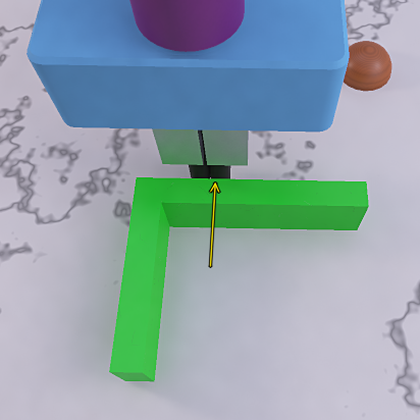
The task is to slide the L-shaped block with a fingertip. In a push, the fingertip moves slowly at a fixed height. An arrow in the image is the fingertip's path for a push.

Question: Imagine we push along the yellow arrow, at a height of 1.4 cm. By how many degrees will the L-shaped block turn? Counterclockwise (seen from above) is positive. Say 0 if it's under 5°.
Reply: 0
